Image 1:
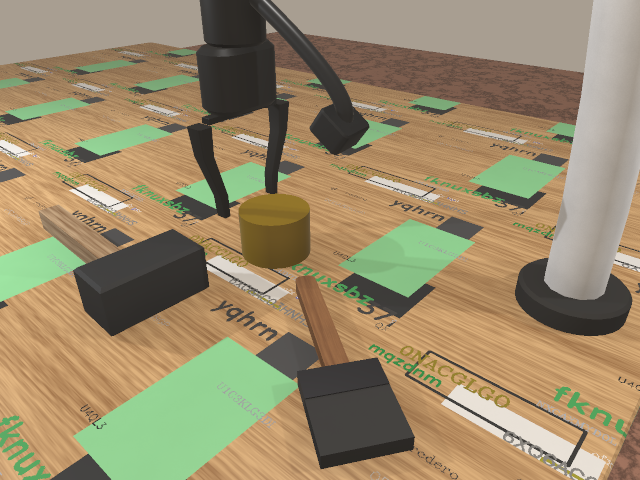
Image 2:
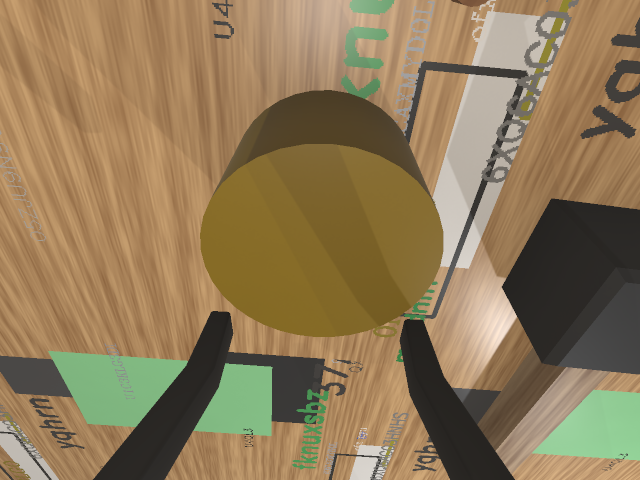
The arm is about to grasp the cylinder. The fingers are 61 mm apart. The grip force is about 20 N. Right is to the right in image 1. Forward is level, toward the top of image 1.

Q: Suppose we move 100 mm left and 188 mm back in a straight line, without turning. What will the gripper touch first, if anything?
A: The cylinder
